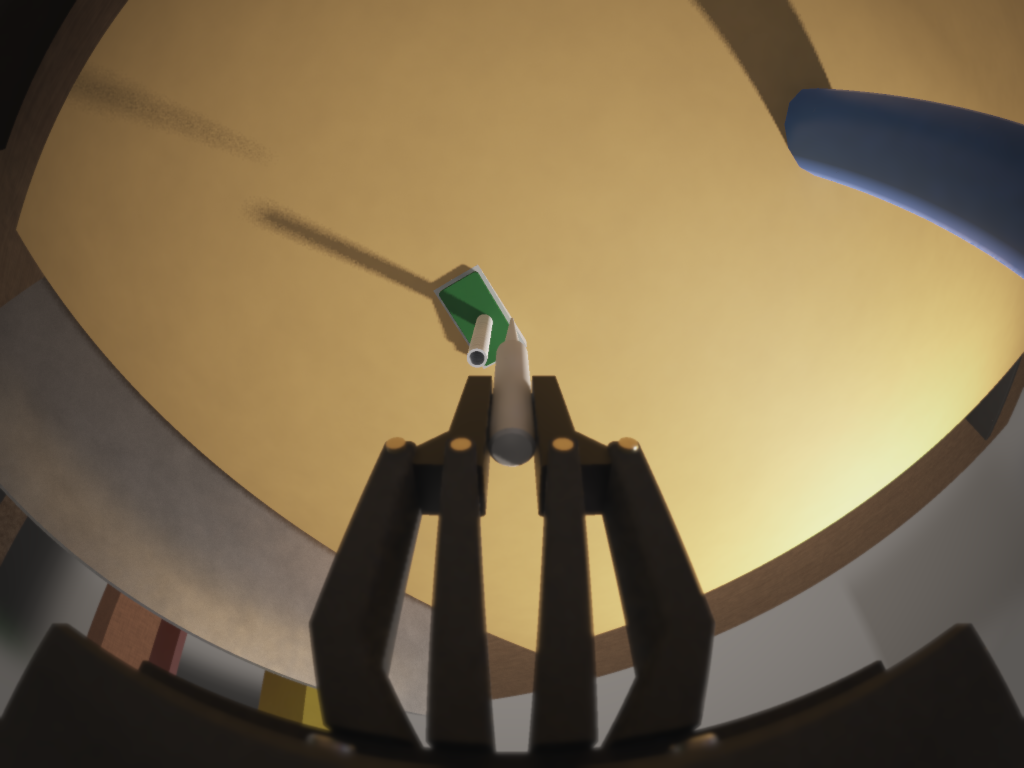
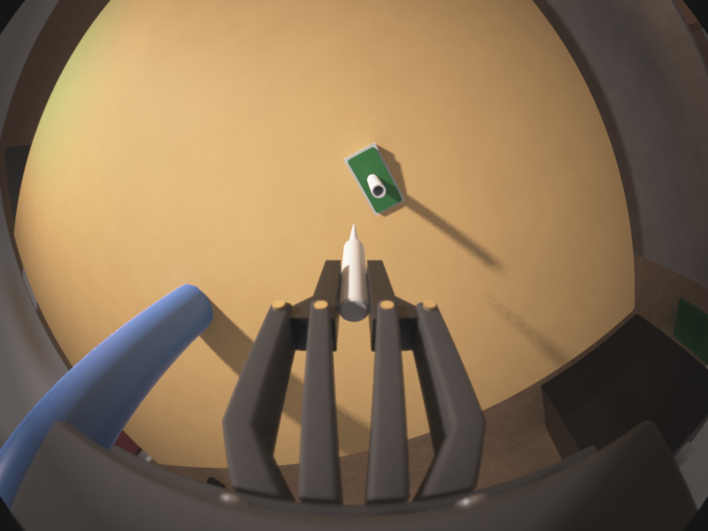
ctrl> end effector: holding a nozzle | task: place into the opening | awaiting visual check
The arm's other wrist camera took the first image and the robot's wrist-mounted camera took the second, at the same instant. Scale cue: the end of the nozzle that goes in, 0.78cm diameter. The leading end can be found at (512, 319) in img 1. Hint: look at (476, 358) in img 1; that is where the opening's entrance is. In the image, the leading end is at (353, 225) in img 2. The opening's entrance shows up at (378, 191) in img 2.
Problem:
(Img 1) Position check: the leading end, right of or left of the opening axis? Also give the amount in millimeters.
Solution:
Right, 16.0 mm
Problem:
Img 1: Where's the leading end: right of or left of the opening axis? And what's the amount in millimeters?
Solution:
Right, 16.0 mm
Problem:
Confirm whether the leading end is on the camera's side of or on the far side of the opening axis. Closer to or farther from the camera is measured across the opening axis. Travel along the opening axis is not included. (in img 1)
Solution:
Camera's side
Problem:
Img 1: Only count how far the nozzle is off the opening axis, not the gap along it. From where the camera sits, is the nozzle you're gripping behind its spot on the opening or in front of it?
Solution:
In front
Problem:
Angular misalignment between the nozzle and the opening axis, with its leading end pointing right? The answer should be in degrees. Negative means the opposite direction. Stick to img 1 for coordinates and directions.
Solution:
0
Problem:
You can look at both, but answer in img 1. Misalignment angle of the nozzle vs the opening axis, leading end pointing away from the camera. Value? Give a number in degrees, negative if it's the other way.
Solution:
0
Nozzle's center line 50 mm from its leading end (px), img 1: (512, 357)
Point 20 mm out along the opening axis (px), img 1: (473, 373)
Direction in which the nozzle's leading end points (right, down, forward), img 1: [0.00, -0.45, 0.89]
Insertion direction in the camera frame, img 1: [0.00, -0.45, 0.89]
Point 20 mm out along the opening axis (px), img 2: (381, 196)
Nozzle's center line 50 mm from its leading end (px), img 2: (353, 250)
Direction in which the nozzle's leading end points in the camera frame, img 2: [0.00, -0.45, 0.89]
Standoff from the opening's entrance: 9.4 mm
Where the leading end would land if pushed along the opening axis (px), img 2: (353, 221)
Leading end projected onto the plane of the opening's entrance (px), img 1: (512, 313)
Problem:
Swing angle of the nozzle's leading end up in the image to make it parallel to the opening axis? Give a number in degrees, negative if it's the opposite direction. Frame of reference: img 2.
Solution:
0
